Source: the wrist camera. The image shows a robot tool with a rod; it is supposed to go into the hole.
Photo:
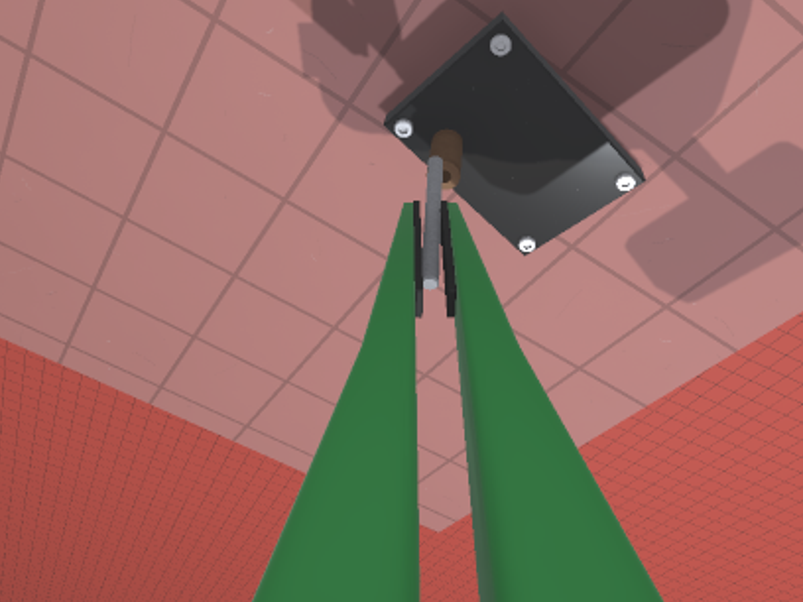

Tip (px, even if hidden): [435, 161]
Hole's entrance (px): [443, 176]
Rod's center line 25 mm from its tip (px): [433, 208]
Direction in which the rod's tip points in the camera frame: [0.06, -0.62, 0.78]
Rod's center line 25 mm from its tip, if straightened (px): [429, 205]
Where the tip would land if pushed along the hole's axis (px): [436, 155]

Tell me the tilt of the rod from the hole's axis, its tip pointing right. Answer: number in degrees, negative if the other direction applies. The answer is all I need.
-3

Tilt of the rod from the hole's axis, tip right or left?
Left

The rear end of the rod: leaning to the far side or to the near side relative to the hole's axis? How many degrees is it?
Far side, 2 degrees

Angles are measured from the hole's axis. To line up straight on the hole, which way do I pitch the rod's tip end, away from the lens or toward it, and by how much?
Away from the lens, 2°

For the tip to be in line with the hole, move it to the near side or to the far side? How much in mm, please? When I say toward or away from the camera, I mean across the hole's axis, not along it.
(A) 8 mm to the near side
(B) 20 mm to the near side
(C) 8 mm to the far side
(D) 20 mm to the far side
C

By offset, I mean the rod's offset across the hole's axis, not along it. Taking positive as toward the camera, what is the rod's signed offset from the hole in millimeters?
+8 mm

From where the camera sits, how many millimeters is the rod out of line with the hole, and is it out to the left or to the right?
3 mm, to the left

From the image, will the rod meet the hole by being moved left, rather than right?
No
